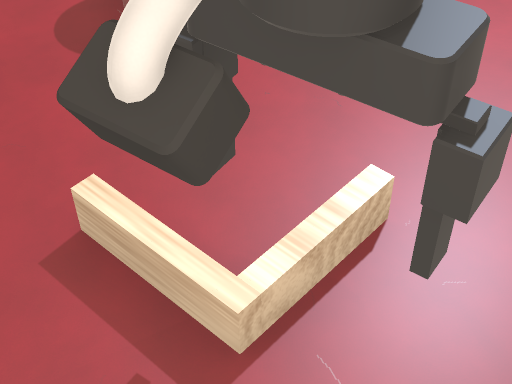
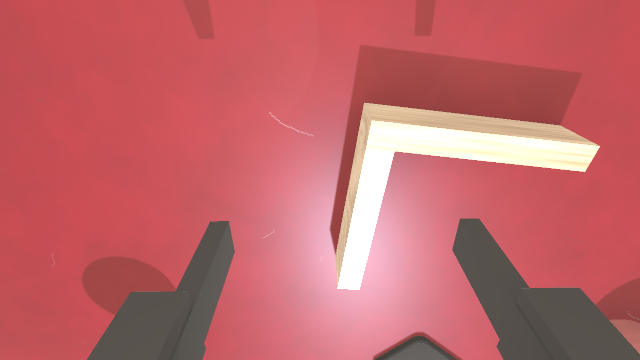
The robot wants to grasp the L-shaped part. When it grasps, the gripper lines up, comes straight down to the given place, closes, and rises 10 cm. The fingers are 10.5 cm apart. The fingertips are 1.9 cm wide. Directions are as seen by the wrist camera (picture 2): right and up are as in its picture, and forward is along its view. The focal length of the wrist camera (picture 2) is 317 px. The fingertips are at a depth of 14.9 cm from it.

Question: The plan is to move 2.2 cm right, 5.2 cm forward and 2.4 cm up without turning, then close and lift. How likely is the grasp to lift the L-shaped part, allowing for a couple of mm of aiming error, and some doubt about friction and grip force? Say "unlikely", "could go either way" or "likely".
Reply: likely

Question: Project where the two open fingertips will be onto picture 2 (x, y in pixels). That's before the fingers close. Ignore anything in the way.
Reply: (289, 184) and (455, 182)

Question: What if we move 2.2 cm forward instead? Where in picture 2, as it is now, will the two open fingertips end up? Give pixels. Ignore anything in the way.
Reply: (243, 229) and (438, 227)

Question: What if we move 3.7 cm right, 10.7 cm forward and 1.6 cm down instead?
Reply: (314, 232) and (445, 230)

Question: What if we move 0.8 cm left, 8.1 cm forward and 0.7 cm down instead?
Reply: (251, 226) and (396, 224)

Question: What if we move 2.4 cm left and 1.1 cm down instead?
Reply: (180, 260) and (403, 257)
